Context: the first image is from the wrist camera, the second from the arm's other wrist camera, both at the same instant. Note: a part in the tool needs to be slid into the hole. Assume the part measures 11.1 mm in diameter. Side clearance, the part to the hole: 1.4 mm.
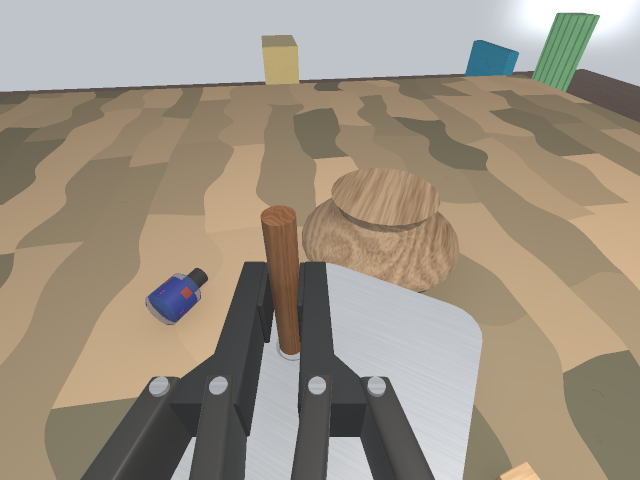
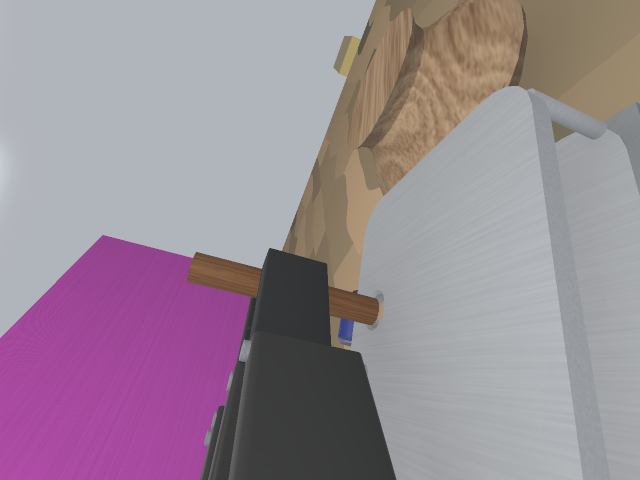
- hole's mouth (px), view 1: (294, 344)
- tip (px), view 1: (291, 344)
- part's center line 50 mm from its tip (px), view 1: (283, 266)
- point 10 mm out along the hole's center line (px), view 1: (293, 331)
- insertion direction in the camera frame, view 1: [0.00, 0.76, 0.65]
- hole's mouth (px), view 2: (374, 309)
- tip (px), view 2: (372, 311)
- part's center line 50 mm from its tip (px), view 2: (253, 281)
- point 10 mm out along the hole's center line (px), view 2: (351, 304)
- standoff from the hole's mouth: 0.2 mm
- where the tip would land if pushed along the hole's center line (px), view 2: (372, 311)
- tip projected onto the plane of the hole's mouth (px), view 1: (291, 344)
